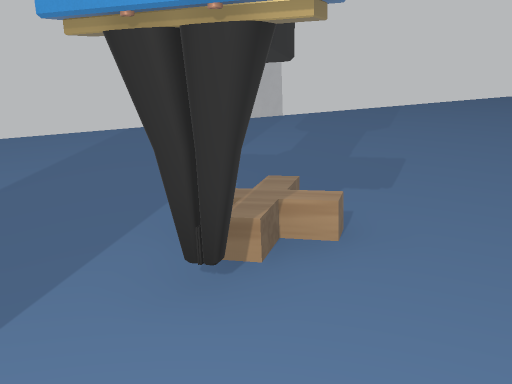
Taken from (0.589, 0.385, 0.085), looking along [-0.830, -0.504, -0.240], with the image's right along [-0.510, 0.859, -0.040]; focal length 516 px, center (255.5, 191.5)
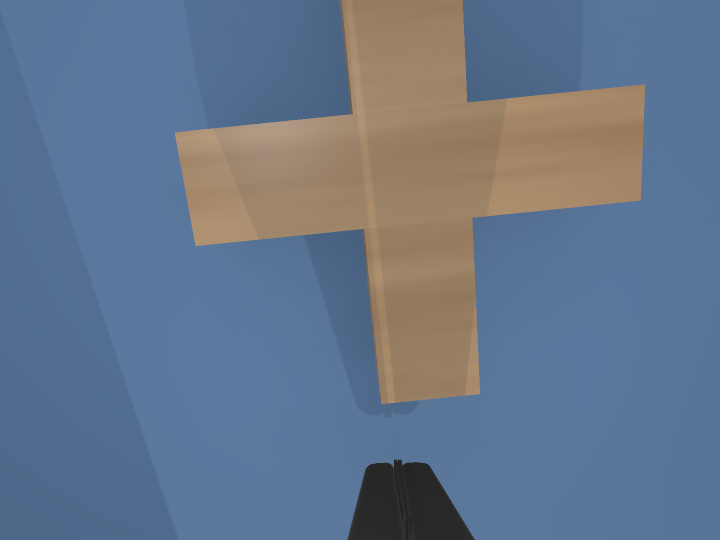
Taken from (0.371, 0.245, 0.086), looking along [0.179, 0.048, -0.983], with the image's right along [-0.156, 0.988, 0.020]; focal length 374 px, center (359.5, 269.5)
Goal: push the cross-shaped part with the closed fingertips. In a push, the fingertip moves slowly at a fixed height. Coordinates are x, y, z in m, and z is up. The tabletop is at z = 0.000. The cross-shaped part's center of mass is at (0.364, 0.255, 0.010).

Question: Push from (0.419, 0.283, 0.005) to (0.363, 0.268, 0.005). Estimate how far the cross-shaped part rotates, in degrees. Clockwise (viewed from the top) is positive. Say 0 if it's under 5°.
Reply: -10
